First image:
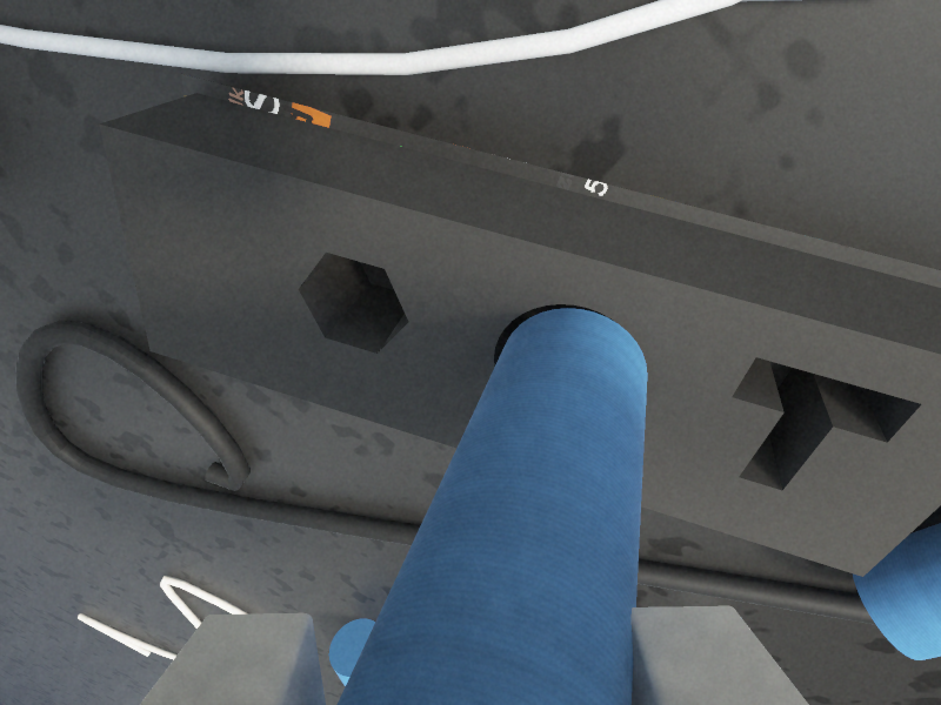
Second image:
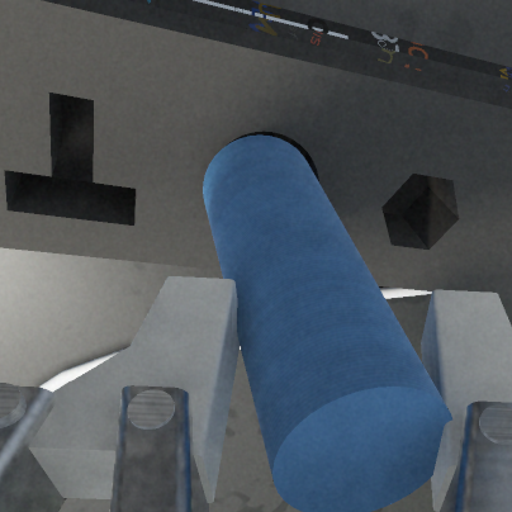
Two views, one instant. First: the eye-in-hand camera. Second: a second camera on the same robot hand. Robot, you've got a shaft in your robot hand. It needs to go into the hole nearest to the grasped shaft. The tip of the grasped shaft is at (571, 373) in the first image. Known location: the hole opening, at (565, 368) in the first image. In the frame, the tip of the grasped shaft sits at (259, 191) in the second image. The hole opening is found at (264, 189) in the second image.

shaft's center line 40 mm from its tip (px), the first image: (507, 628)
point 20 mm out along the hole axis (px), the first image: (544, 469)
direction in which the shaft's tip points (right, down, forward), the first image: [0.28, -0.50, 0.82]
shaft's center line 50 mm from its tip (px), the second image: (328, 363)
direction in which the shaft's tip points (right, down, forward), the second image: [-0.28, -0.65, 0.71]
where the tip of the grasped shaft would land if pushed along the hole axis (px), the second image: (258, 189)
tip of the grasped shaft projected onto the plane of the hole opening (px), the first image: (572, 369)
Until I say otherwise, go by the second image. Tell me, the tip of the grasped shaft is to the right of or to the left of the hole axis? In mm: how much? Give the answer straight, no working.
left, 0.9 mm
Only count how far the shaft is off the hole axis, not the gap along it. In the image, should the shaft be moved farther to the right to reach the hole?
Yes
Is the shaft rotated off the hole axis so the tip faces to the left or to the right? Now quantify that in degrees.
0°
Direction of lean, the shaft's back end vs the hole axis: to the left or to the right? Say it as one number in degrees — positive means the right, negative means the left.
0
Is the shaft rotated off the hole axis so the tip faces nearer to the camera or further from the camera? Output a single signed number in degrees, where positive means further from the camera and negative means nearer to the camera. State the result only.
-4
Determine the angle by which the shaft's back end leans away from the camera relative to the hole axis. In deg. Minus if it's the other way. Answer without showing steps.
+4
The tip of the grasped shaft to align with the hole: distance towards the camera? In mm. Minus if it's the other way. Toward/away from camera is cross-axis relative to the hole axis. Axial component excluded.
-0.4
